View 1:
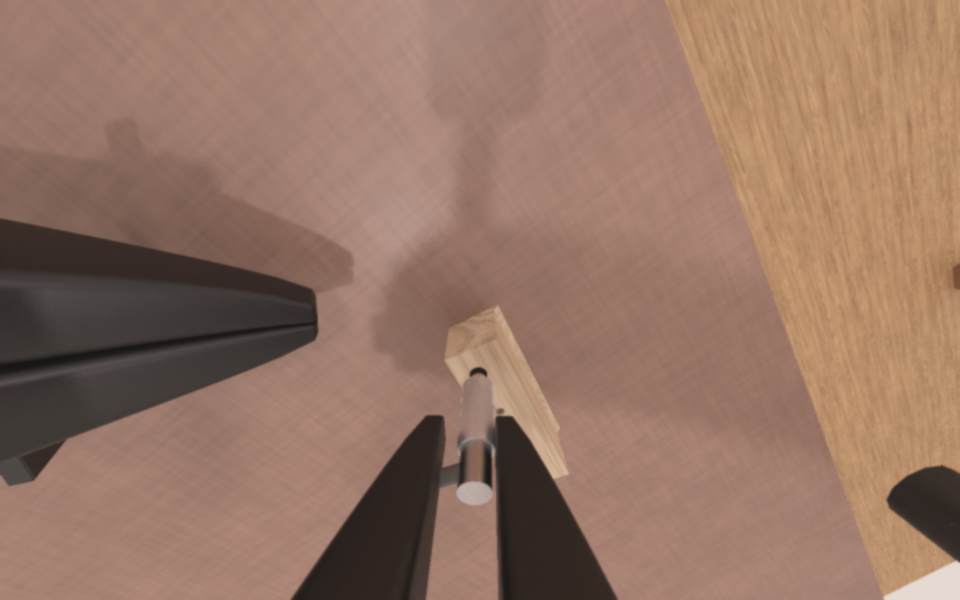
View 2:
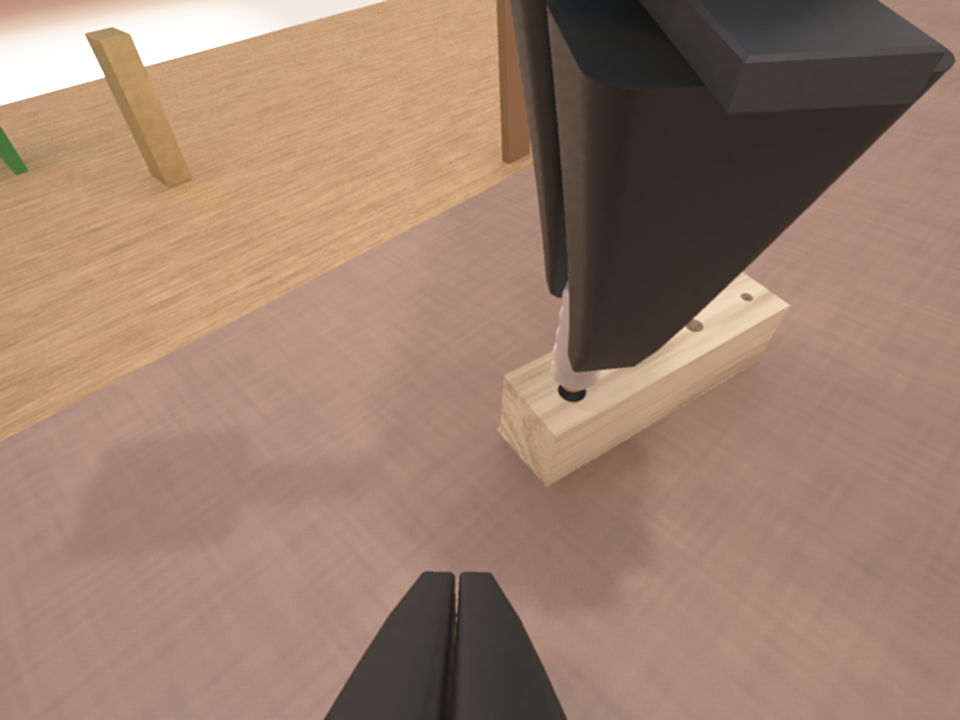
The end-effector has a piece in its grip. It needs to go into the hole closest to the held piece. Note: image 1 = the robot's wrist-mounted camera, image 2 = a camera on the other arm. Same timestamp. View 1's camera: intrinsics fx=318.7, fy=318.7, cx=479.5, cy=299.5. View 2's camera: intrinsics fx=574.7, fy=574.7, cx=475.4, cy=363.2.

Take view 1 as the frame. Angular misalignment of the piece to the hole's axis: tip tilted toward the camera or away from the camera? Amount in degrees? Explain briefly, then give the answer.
If it were straight, the piece would be seen about 39° from end-on
It's seen about 39° from end-on
Its rear end leans 39 - 39 = 0°
Answer: 0 deg

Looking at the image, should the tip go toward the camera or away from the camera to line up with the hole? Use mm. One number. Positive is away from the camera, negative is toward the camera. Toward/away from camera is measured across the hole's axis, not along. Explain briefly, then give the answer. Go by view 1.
View 1: tip at (478, 379), hole at (478, 374)
View 2: tip at (572, 381), hole at (572, 390)
Let g be the gap along the axis, d the offset away from view 1's camera, and s the offset to the right in view 1
s ≈ 0.0 mm
In view 1 it looks 2.6 mm out along the axis: 0.62 g + 0.78 d = 2.6
In view 2 it looks -0.4 mm across the axis (right is positive): 0.92 d - 0.39 s = -0.4
Solving: g = 4.7 mm, d = -0.4 mm
Answer: 0.4

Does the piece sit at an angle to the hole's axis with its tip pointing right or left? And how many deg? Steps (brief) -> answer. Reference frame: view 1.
Tip at (478, 379)
50 mm back along its center line: (475, 473)
If it were straight, that would be at (480, 473)
The difference has a component of 5.0 px left
At about 2.86 px/mm, that's 5.0 / 2.86 = 1.7 mm
Its rear end leans asin(1.7 / 50) = 2° that way, so its tip points right
Answer: right, 2 deg

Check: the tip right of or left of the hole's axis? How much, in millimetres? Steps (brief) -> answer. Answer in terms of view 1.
Tip at (478, 379), hole at (478, 374)
Gap along the axis ≈ 4.7 mm
Pushed straight in, it lands at (478, 373)
Its miss has a component of 0.1 px right
Scale that way ≈ 1.98 px/mm
Offset = 0.1 / 1.98 = 0.1 mm
Answer: right, 0.1 mm
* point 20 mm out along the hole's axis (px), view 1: (479, 402)
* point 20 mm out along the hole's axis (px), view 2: (580, 349)
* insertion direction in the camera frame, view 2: [0.00, 0.65, 0.76]
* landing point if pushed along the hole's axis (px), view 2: (570, 390)
